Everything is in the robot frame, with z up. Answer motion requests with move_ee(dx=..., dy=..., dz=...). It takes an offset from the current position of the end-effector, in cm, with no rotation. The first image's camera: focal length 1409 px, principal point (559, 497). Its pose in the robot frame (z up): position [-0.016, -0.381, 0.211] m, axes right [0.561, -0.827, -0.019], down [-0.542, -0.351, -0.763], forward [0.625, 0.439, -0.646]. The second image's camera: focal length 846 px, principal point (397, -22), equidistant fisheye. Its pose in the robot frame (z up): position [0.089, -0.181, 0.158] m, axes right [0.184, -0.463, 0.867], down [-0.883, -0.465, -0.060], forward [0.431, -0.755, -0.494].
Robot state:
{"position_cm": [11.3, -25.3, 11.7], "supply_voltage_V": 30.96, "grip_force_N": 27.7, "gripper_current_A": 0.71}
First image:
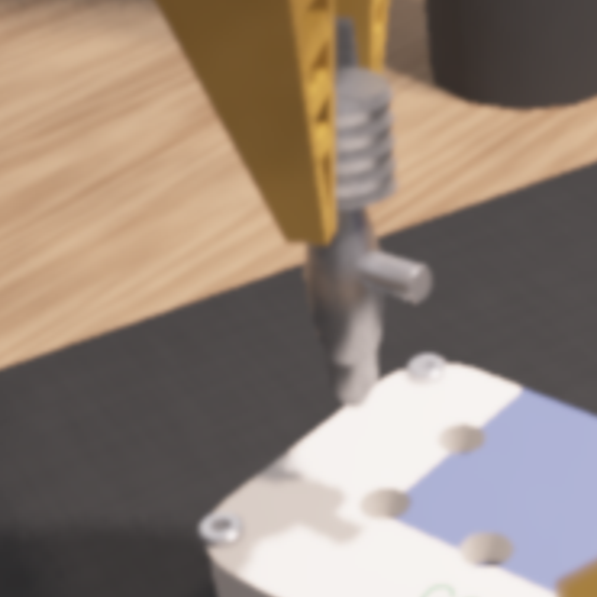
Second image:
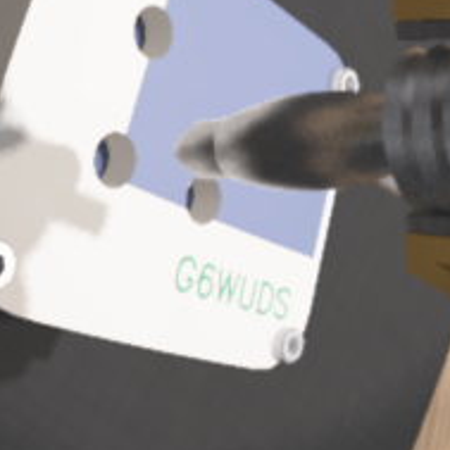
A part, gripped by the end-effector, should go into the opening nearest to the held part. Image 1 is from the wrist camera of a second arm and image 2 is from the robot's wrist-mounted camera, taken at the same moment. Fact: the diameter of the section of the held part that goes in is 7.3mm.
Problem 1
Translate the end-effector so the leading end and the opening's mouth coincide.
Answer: move_ee(dx=-0.1, dy=-0.5, dz=-1.7)

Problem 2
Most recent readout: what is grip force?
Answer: 27.7 N
